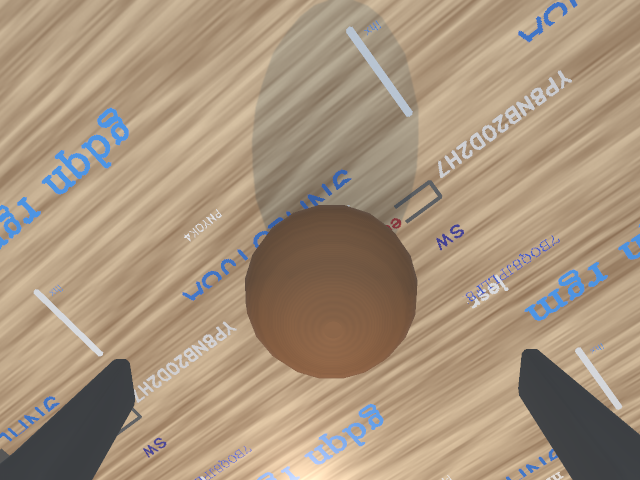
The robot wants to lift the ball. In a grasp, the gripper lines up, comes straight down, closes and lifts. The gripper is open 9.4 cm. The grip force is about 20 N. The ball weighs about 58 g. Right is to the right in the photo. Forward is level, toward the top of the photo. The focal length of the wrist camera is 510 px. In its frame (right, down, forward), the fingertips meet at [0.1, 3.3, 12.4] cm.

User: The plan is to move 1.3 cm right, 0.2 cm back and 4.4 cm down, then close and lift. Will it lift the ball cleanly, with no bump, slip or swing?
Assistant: Yes.

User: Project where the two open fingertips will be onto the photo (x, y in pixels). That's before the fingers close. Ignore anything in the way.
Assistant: [219, 311] and [506, 304]
